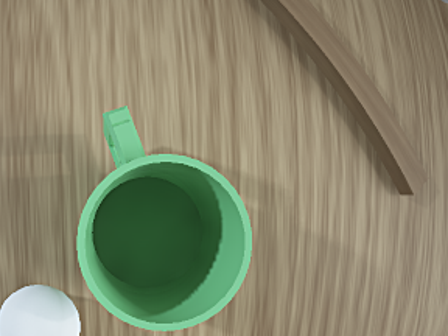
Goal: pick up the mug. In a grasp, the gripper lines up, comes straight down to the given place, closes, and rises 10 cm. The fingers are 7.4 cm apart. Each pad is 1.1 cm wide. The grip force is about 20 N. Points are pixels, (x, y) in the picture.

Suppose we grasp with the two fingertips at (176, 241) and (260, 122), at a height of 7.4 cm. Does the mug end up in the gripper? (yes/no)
yes
